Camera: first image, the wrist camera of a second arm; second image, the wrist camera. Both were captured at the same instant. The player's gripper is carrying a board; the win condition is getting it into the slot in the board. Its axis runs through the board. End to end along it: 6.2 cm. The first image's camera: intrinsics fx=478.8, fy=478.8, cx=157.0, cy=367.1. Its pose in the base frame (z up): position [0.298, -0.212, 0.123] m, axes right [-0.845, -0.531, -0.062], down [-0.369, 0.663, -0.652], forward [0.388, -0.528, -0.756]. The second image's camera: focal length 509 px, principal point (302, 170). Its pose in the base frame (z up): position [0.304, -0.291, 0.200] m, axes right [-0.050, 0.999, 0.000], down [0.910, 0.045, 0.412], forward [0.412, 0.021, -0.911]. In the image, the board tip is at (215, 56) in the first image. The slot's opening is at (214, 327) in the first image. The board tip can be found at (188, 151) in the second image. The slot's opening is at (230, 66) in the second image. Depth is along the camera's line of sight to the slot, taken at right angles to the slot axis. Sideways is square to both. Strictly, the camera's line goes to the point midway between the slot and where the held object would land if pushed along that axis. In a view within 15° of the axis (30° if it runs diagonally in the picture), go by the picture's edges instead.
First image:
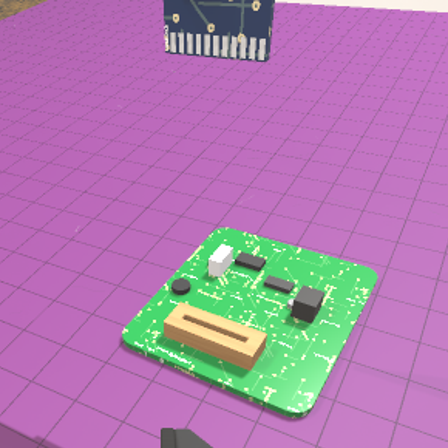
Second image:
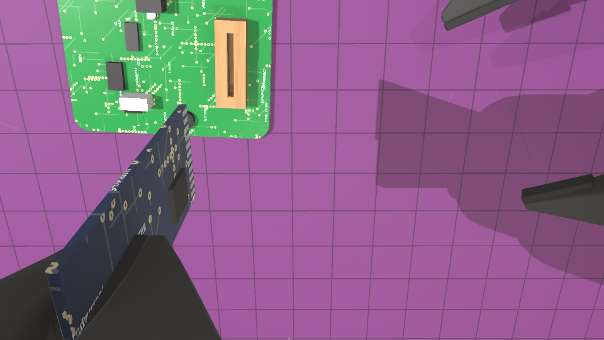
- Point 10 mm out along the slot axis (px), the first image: (215, 305)
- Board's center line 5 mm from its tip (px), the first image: (216, 28)
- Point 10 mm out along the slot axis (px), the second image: (226, 72)
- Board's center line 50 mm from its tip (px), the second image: (107, 286)
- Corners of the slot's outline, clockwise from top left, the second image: (227, 33), (233, 33), (233, 97), (227, 96)
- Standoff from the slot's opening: 79.0 mm
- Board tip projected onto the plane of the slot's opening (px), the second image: (230, 71)
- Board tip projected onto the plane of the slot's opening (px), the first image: (208, 325)
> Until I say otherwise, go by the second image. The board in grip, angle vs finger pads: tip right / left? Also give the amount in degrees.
Right, 2°
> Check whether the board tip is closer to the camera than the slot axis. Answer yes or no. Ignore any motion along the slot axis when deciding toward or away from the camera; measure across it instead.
No
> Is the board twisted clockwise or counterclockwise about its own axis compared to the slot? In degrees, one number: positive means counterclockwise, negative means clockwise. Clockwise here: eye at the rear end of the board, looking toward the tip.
+3
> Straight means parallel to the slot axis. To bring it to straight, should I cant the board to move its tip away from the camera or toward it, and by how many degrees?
Tip away from the camera, 2°
